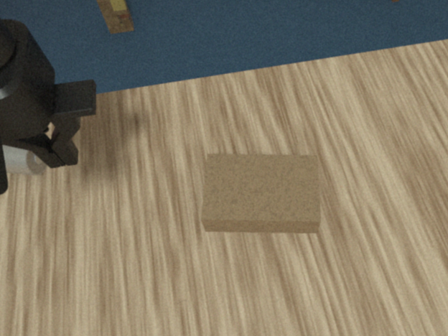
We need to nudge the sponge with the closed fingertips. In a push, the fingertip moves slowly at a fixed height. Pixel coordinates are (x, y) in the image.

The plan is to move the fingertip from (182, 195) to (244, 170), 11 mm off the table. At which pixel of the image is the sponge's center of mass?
(261, 193)

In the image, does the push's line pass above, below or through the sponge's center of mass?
Above it

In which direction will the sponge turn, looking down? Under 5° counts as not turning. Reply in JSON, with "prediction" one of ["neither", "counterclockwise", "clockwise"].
{"prediction": "clockwise"}
